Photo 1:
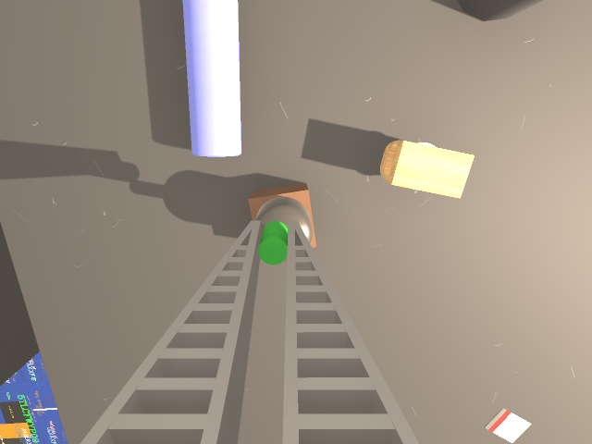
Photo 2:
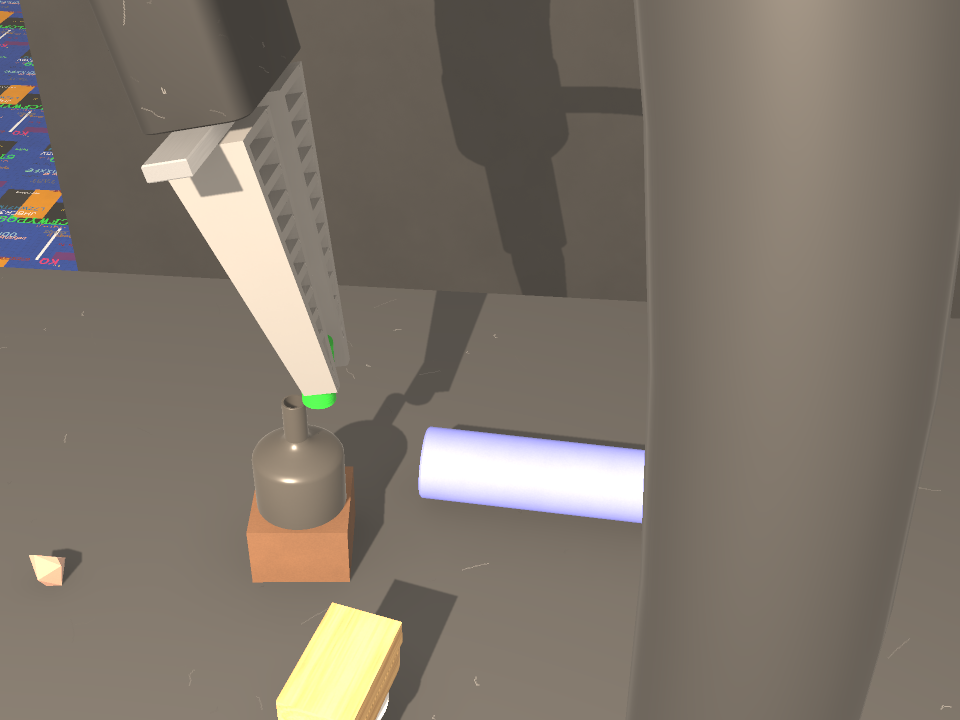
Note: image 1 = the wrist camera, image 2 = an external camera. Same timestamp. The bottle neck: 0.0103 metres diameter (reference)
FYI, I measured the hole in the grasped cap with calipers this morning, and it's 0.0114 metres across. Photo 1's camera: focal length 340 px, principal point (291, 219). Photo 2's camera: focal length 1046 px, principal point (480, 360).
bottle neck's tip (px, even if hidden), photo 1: (281, 249)
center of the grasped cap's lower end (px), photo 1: (275, 232)
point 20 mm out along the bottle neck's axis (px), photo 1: (280, 263)
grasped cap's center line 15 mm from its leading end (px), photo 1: (274, 241)
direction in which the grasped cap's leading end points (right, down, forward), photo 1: [-0.01, -0.26, 0.97]
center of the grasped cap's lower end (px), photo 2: (319, 399)
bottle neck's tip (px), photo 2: (293, 401)
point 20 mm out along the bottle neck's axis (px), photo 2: (290, 362)
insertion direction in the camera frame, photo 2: [-0.04, 0.81, 0.58]
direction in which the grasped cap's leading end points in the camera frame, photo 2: [-0.04, 0.81, 0.58]
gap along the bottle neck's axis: 0.2 mm
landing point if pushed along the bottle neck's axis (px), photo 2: (319, 399)
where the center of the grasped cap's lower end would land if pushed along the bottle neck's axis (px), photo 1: (275, 232)

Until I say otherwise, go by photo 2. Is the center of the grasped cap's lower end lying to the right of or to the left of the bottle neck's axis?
right

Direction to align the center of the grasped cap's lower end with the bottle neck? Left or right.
left
